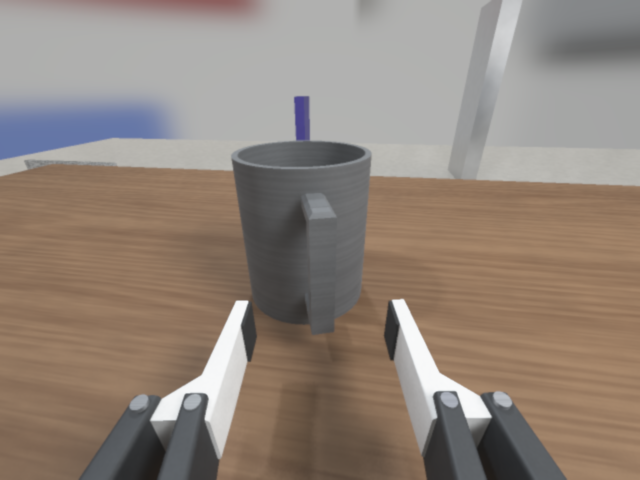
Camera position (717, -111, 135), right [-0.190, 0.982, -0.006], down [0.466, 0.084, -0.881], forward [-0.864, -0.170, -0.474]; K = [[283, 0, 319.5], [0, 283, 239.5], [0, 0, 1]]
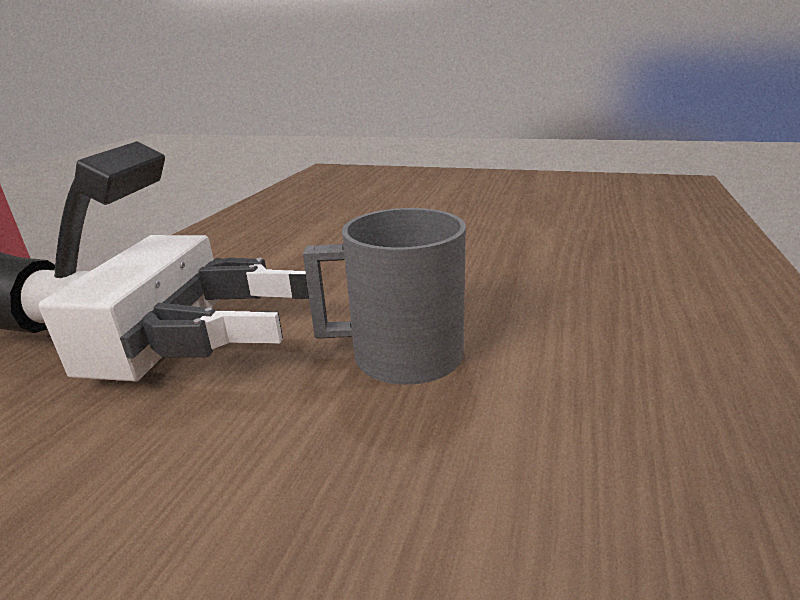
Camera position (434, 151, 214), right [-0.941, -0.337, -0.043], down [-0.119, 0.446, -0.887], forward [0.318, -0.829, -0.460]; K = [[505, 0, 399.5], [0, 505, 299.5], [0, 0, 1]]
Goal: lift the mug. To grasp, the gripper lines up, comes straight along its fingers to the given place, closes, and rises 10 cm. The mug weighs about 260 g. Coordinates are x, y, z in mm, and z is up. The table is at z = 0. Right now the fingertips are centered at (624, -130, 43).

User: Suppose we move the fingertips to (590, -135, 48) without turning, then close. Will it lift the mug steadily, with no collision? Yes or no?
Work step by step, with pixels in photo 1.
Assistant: Open fingertips: (268, 267) and (376, 266)
Their height above the table: 48 mm
Way in: clear.
The fingers overlap it by 21 mm from their tips.
Width at the pads: 11 mm
Once gripped, the pads press on it about 5° from head-on.
Weight: about 260 g
Center of mass: (306, 239)
The pads can hold that.
Answer: Yes

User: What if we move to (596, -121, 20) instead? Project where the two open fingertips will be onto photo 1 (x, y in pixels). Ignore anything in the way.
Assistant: (293, 318) and (397, 317)

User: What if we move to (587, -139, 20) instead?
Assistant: (267, 303) and (365, 302)

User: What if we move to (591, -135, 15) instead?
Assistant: (272, 314) and (371, 314)

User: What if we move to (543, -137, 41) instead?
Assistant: (289, 239) and (373, 238)
